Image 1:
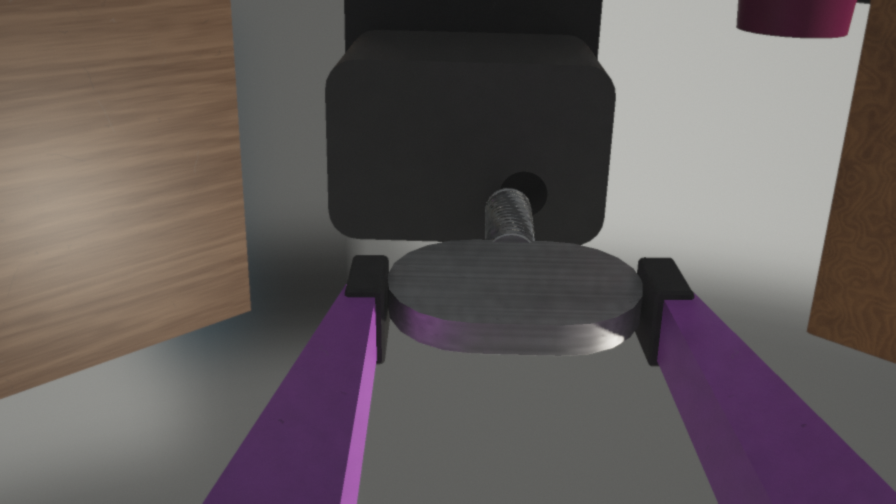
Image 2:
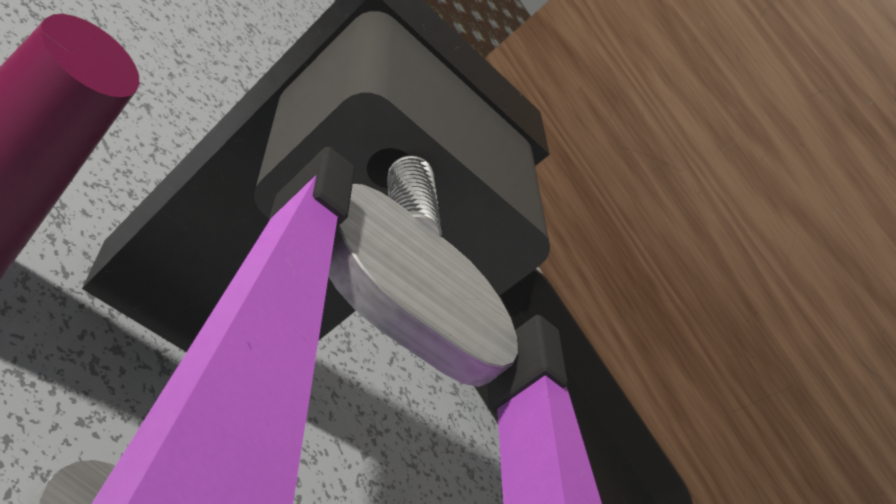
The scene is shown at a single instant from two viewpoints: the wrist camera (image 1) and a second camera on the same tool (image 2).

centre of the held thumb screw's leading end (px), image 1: [507, 208]
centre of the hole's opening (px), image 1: [523, 194]
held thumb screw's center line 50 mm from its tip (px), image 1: [516, 329]
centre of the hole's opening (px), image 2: [391, 169]
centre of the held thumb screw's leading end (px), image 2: [410, 175]
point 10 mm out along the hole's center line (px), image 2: [389, 195]
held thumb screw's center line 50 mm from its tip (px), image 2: [423, 328]
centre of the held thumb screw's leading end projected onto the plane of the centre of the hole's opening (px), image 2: [410, 170]
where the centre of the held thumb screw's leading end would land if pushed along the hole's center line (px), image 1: [507, 205]
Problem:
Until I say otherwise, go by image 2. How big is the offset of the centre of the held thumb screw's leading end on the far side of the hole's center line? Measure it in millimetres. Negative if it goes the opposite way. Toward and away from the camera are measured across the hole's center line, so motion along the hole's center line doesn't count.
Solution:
0.2
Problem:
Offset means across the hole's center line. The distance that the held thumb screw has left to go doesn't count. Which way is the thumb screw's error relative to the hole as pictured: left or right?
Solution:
Right
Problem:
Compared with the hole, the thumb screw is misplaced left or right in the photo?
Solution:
Right
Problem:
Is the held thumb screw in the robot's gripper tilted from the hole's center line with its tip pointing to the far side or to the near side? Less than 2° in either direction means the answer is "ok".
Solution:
far side
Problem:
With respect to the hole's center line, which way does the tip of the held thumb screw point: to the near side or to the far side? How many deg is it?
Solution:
far side, 2.8°
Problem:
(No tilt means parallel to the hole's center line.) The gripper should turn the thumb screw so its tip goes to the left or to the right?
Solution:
So the tip goes to the right.
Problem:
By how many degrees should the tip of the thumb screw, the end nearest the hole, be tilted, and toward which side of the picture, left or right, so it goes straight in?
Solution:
2.8° to the right
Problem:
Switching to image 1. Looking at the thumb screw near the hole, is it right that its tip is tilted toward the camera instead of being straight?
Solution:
Yes
